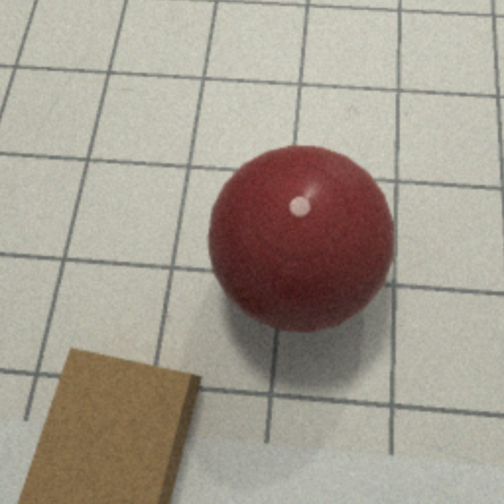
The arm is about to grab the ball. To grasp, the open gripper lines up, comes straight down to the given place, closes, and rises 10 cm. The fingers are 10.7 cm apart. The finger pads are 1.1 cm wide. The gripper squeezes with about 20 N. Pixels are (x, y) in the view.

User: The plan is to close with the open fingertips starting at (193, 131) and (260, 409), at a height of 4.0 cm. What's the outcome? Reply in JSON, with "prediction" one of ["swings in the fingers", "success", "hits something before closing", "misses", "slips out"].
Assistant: {"prediction": "slips out"}
